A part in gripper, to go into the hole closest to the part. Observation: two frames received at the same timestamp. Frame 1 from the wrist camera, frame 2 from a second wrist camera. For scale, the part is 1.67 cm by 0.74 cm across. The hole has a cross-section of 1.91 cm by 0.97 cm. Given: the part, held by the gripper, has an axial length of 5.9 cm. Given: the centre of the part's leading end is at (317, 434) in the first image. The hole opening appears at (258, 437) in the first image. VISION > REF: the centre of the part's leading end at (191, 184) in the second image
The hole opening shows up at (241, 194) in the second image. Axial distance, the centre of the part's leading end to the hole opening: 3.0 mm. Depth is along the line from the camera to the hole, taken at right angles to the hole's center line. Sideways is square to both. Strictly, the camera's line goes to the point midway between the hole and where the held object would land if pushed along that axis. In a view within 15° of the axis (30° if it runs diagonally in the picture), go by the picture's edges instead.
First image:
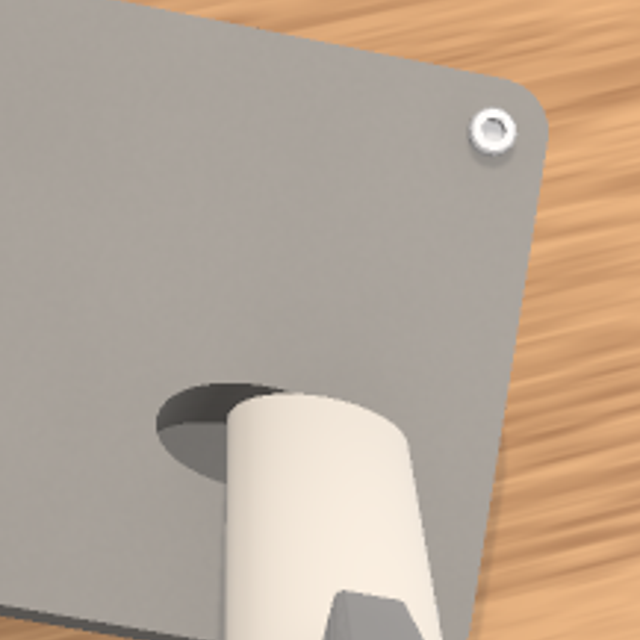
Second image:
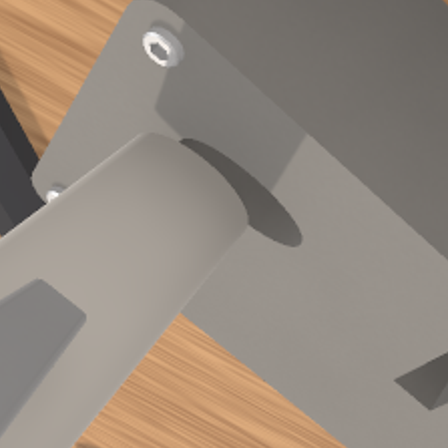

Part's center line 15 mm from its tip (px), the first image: (324, 508)
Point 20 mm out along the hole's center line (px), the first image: (285, 408)
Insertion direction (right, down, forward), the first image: [-0.11, 0.09, 0.99]
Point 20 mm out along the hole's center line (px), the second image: (138, 306)
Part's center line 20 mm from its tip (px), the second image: (126, 247)
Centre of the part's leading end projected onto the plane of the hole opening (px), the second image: (206, 169)
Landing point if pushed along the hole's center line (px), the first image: (313, 438)

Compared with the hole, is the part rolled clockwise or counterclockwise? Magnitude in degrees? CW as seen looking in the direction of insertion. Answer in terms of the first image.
0°

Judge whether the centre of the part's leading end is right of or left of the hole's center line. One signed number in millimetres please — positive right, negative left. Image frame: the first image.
+5.1

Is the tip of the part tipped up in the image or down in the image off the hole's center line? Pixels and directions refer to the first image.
Up
